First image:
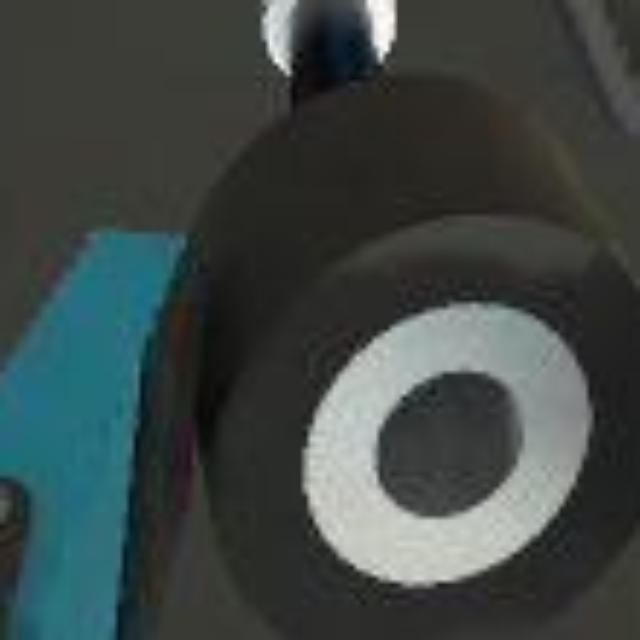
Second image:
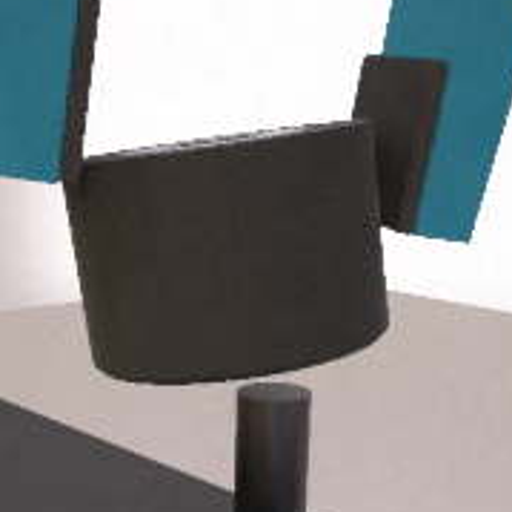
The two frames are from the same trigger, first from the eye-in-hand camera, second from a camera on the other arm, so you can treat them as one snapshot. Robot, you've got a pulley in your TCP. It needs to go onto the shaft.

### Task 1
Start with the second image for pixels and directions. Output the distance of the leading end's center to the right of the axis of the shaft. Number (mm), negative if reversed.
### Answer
-3.6
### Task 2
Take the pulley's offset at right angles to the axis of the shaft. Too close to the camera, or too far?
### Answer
Too far.
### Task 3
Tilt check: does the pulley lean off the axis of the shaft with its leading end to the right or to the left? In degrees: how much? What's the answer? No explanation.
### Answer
Right, 9°
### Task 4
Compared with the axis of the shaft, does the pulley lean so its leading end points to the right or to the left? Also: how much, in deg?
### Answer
Right, 9°
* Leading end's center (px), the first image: [385, 268]
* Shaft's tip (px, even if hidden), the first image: [347, 204]
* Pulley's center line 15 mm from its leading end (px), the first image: [430, 389]
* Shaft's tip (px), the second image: [273, 391]
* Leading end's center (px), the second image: [241, 346]
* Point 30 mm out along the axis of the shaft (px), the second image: [283, 89]
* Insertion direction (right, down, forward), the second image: [-0.02, 0.94, 0.33]
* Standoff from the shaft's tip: 4.3 mm
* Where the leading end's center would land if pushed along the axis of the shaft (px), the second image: [240, 386]
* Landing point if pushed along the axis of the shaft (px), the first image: [382, 240]
